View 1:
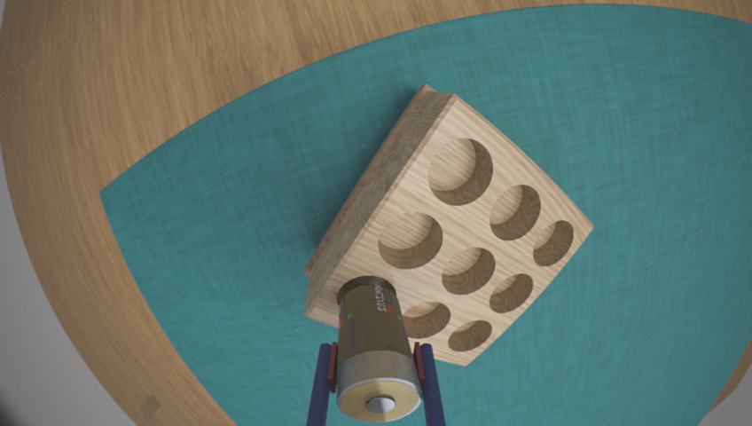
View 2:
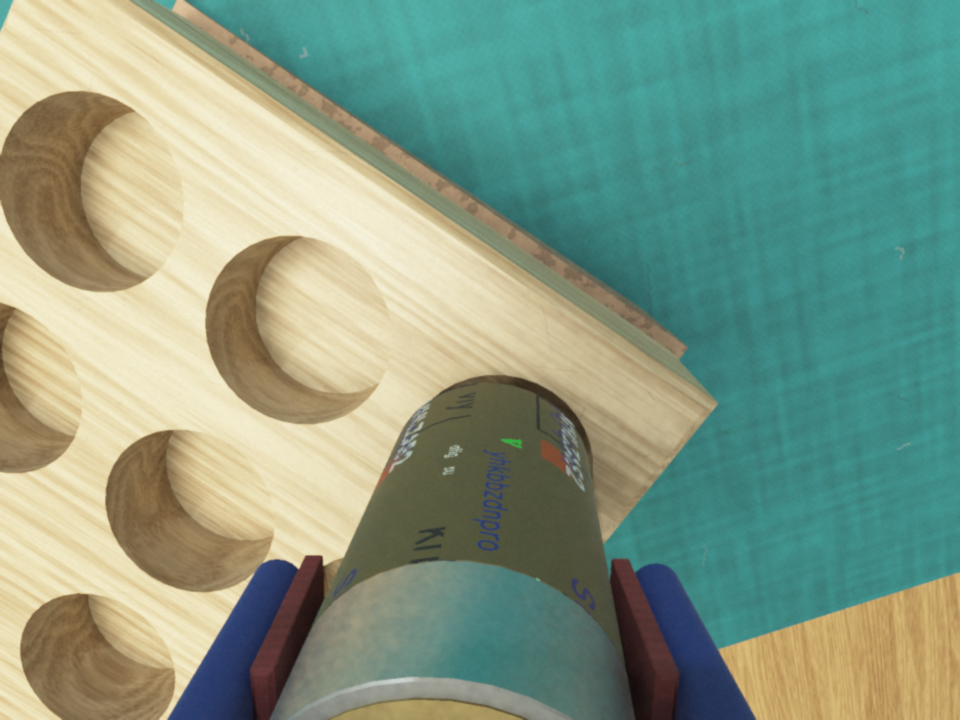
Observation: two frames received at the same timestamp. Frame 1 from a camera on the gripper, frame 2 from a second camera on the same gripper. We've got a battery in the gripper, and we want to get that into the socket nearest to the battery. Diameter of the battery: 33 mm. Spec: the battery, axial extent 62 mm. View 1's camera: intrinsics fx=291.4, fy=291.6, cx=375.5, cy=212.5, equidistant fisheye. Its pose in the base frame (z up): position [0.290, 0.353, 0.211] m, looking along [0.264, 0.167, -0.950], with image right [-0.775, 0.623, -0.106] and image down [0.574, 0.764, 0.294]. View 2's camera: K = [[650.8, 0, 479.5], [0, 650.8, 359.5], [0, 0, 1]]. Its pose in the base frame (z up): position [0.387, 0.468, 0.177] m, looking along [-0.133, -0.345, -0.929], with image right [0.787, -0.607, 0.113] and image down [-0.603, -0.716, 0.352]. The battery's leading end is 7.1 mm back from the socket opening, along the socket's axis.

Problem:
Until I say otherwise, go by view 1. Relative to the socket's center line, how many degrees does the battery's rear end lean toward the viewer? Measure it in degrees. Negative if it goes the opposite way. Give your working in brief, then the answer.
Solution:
If it were straight, the battery would be seen about 44° from end-on
It's seen about 38° from end-on
Its rear end leans 44 - 38 = 6° toward the viewer, so its leading end points away from the viewer
=> 6

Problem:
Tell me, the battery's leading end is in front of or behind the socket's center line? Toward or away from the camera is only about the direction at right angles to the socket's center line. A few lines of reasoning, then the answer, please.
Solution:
View 1: leading end at [369, 309], socket at [366, 299]
View 2: leading end at [489, 474], socket at [497, 466]
Let g be the gap along the axis, d the offset away from view 1's camera, and s the offset to the right in view 1
s ≈ 0.8 mm
In view 1 it looks 5.8 mm out along the axis: 0.67 g + 0.74 d = 5.8
In view 2 it looks 1.6 mm out along the axis: 0.38 g - 0.9 d + 0.19 s = 1.6
Solving: g = 7.1 mm, d = 1.4 mm
=> behind

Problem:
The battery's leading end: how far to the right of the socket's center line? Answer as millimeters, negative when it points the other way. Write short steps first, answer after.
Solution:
Leading end at [369, 309], socket at [366, 299]
Gap along the axis ≈ 7.1 mm
Pushed straight in, it lands at [368, 300]
Its miss has a component of 1.4 px to the right
Scale that way ≈ 1.79 px/mm
Offset = 1.4 / 1.79 = 0.8 mm
=> 0.8

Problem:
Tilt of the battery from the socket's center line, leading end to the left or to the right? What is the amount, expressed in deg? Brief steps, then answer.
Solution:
Leading end at [369, 309]
50 mm back along its center line: [377, 382]
If it were straight, that would be at [380, 388]
The difference has a component of 1.6 px to the left
At about 2.43 px/mm, that's 1.6 / 2.43 = 0.7 mm
Its rear end leans asin(0.7 / 50) = 1° that way, so its leading end points to the right
=> 1 deg right
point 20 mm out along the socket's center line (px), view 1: [370, 324]
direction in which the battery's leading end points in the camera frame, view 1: [-0.08, -0.33, 0.94]
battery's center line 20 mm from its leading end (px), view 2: [481, 544]
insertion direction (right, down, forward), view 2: [0.09, -0.22, 0.97]
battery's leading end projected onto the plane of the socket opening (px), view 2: [492, 458]

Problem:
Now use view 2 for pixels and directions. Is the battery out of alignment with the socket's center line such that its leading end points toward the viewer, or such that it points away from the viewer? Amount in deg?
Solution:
5 deg toward

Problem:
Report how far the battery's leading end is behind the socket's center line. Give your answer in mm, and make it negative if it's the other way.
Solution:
-1.2

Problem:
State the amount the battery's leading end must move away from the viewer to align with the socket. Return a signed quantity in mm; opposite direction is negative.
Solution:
1.2
